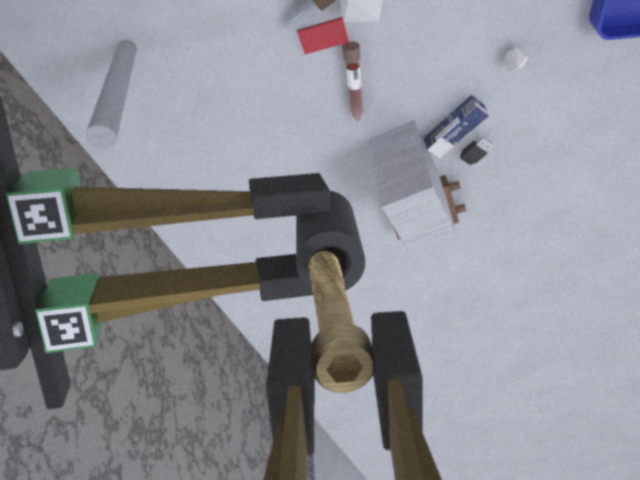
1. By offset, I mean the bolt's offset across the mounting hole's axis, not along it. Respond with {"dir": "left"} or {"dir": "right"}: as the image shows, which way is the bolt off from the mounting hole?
{"dir": "left"}
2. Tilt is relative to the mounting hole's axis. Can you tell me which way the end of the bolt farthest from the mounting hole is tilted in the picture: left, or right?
Right
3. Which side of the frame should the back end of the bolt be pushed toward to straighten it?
Left
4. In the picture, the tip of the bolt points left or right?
left
